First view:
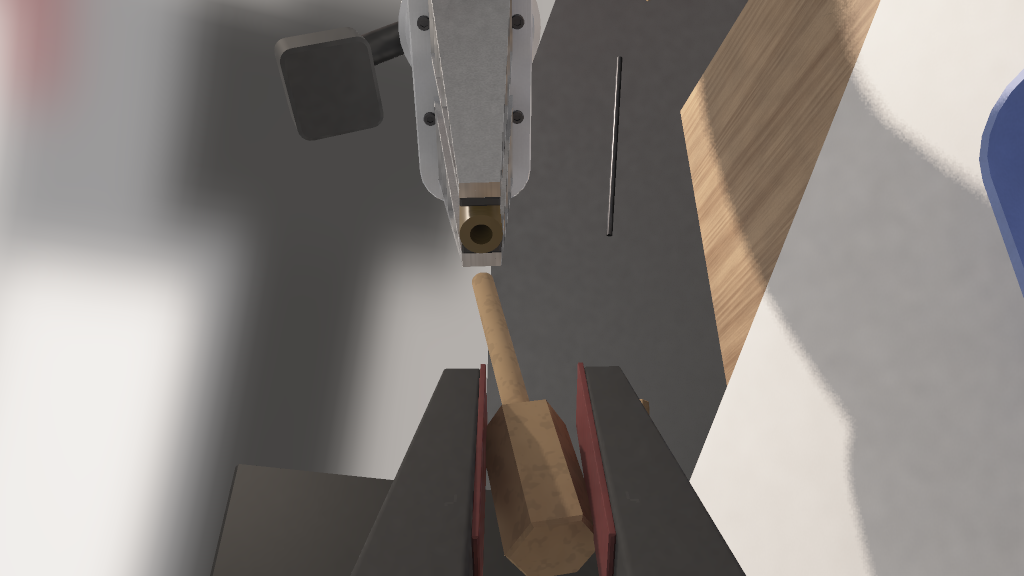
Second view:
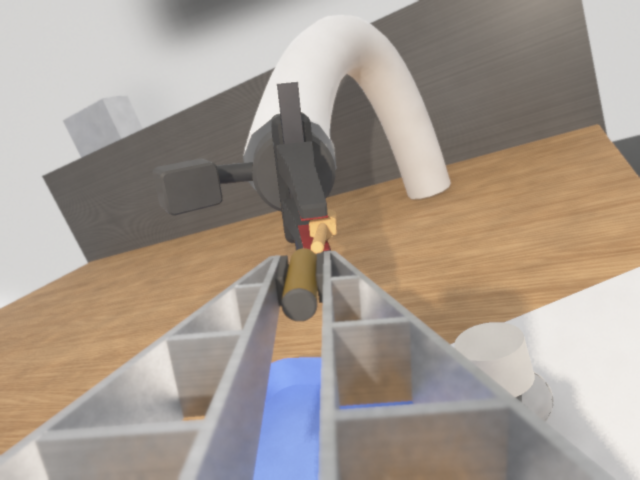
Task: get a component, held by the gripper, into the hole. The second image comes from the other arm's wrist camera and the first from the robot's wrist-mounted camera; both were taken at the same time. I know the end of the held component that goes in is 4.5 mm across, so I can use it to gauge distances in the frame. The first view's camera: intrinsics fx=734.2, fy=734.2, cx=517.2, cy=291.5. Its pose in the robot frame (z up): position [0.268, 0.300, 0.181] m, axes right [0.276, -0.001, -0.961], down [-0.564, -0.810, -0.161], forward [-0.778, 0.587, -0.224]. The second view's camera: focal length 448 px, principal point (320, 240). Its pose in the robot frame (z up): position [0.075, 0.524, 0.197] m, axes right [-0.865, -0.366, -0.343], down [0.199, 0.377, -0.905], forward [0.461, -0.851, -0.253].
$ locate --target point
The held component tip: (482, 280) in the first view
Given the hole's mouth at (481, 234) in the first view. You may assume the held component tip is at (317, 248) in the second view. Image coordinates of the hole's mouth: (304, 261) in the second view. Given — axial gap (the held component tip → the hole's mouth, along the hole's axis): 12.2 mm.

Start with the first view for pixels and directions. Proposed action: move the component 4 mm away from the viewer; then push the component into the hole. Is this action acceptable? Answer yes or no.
No. That move goes the wrong way. Tilt the component's tail end 7° to the left and 2° toward the viewer, pivoting on its tip. Shift the component 4 mm toward the viewer. Then slide it straight in.
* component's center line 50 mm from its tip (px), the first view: (531, 461)
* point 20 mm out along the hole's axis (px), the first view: (483, 283)
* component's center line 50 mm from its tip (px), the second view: (323, 225)
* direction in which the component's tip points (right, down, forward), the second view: [-0.05, 0.20, -0.98]
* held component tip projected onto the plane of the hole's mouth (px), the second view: (316, 260)
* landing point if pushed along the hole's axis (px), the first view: (480, 250)
